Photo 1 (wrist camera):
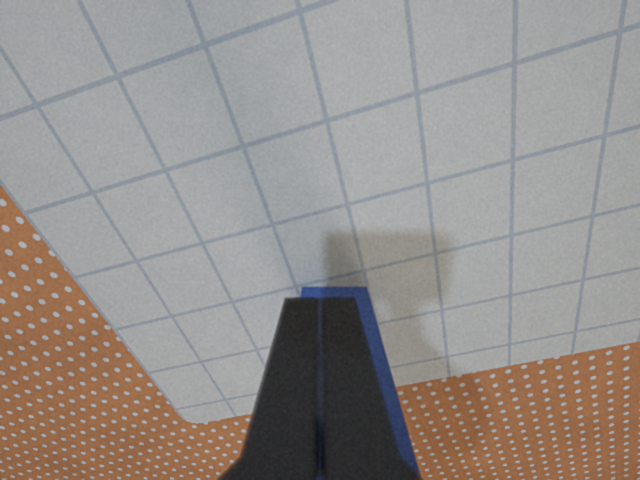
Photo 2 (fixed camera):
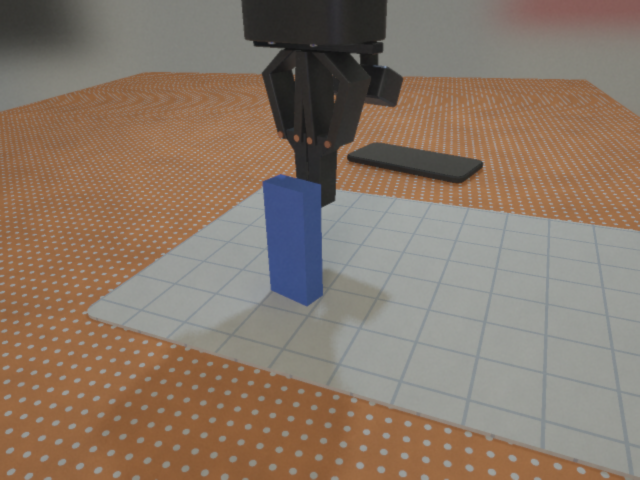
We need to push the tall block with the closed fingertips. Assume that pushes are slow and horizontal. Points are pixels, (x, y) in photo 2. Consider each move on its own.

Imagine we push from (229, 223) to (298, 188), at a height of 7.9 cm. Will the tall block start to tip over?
Yes

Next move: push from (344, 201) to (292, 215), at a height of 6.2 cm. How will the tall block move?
It starts to tip over.
